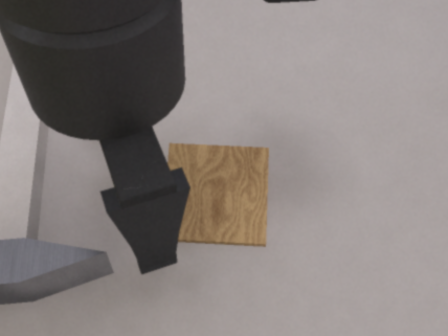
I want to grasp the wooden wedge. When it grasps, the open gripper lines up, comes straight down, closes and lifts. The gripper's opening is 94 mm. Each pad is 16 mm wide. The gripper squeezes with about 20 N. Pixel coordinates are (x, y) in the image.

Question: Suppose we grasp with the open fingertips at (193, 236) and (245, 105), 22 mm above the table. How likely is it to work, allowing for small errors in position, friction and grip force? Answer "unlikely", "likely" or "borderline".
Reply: unlikely
